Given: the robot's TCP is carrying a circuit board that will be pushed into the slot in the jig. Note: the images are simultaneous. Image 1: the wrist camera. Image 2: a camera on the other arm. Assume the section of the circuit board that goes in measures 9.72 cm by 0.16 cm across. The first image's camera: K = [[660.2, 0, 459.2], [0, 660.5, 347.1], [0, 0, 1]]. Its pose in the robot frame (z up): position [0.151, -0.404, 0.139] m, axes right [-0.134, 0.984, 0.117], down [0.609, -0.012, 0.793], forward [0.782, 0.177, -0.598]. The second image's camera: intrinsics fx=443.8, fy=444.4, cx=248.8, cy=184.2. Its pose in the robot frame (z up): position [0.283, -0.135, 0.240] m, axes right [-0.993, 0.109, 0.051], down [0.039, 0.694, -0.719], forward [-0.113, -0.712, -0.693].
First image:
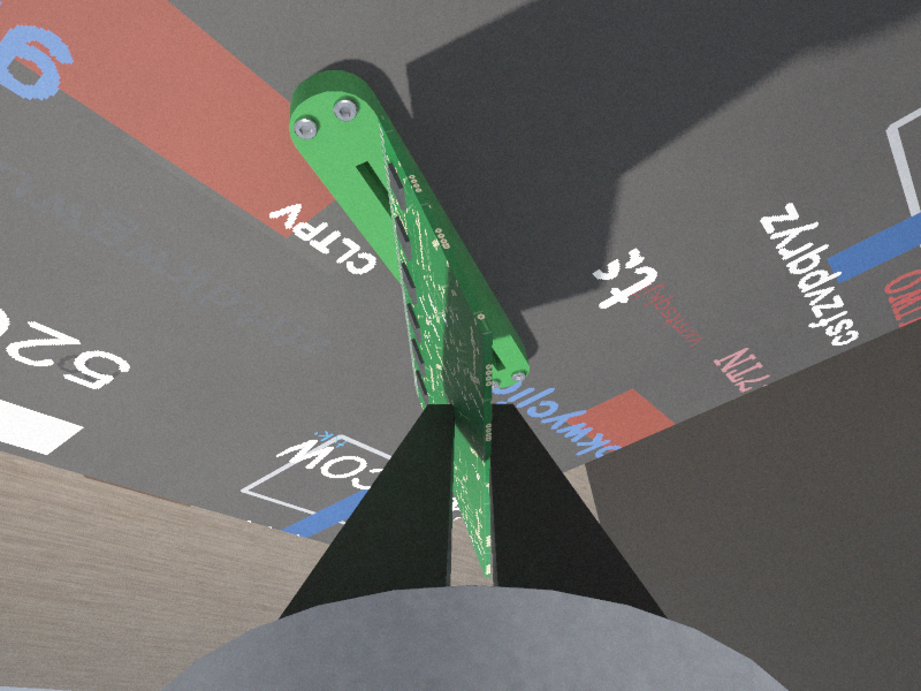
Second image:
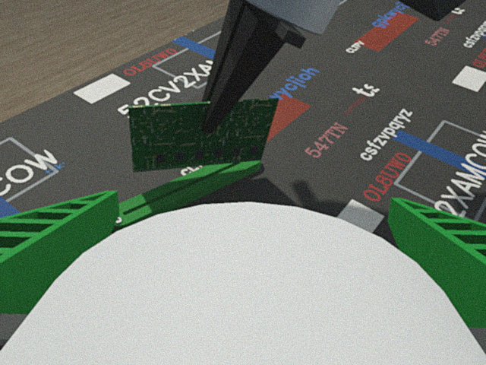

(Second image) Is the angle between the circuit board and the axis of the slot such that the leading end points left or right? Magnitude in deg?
5 degrees left
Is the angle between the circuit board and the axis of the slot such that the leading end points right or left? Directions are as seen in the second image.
left
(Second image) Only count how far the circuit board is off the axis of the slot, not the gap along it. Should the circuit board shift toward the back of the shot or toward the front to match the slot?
Toward the front
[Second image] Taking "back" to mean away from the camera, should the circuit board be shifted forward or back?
forward
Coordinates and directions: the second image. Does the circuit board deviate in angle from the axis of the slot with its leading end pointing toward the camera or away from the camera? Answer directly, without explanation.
away
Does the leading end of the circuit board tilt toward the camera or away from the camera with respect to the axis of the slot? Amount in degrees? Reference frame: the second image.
11 degrees away
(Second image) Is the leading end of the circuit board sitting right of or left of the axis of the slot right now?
right
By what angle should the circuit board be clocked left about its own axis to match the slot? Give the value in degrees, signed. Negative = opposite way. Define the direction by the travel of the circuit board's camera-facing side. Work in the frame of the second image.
-22
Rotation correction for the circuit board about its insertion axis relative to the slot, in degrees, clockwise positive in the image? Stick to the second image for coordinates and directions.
-22
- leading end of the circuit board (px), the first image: [403, 280]
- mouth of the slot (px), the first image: [445, 286]
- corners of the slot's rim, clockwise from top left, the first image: [357, 169], [369, 163], [505, 367], [496, 370]
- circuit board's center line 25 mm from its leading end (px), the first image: [430, 346]
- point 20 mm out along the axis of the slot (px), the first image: [452, 340]
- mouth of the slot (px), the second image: [185, 186]
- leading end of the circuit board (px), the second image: [199, 165]
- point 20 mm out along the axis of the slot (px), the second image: [183, 166]
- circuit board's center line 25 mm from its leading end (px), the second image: [201, 144]
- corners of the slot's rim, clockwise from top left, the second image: [123, 212], [237, 161], [239, 163], [125, 215]
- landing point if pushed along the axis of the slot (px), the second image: [199, 173]
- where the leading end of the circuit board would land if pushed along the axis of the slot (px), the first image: [401, 259]
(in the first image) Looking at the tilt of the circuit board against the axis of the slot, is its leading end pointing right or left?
left
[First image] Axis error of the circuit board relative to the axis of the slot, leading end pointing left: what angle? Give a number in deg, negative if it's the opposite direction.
12
